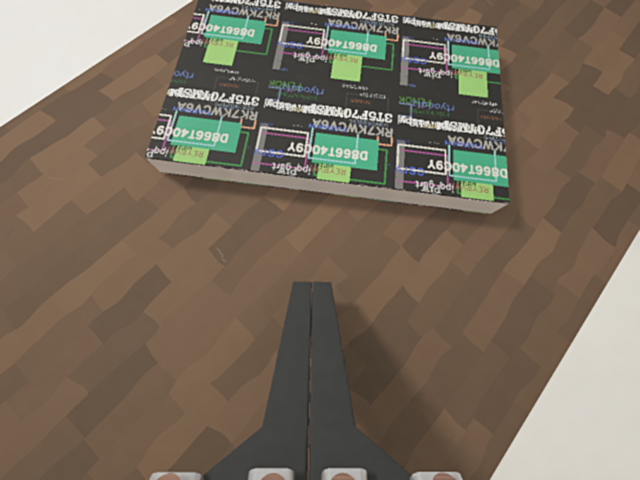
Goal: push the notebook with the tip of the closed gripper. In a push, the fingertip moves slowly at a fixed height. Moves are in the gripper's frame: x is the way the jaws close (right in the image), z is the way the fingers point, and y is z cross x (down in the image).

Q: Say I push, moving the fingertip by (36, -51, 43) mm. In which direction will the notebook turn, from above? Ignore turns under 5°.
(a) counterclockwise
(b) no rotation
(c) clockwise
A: a

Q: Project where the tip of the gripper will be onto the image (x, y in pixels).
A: (400, 140)

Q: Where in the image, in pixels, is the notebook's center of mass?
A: (337, 96)

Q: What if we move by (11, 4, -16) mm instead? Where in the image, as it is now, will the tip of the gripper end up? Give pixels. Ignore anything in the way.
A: (347, 342)
